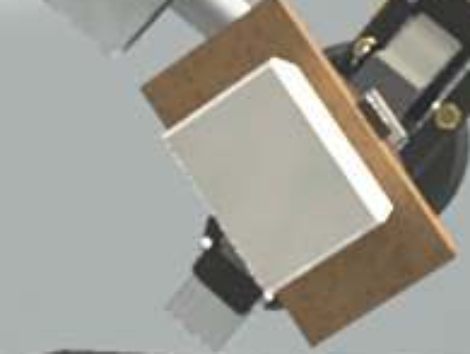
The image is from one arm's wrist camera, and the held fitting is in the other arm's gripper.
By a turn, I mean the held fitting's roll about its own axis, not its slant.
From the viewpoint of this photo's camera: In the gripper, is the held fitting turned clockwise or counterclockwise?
clockwise
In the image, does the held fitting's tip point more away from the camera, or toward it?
toward
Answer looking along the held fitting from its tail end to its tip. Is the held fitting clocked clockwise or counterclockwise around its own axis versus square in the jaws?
counterclockwise
